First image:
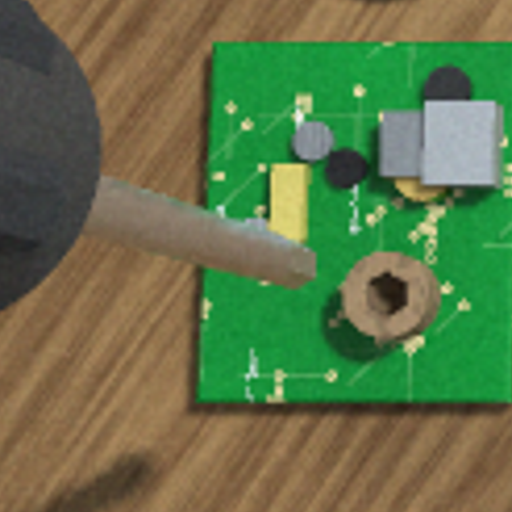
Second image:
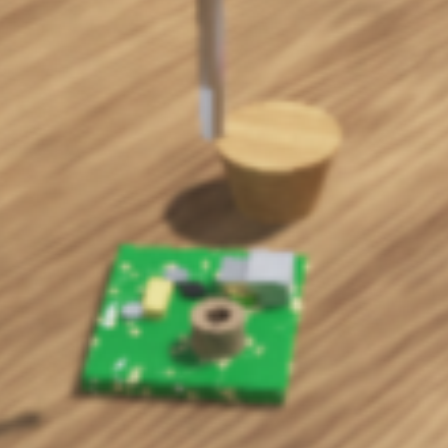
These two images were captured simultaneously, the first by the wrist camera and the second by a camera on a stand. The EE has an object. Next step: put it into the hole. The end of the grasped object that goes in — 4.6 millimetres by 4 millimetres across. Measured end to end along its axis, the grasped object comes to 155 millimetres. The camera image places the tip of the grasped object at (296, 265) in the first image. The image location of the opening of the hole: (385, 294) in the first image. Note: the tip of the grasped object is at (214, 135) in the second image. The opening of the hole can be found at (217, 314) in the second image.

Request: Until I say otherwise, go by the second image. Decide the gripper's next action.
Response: It's lined up and straight, so push it straight in.
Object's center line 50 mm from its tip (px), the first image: (113, 211)
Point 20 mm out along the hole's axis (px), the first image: (340, 281)
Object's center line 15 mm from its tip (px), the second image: (211, 56)
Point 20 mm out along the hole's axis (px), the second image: (215, 220)
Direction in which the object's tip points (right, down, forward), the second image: [0.04, 0.81, 0.59]
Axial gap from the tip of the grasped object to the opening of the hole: 37 mm
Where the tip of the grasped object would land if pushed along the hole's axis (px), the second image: (218, 313)
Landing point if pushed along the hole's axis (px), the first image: (386, 292)
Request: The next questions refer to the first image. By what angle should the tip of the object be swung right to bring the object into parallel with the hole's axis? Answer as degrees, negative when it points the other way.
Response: 0
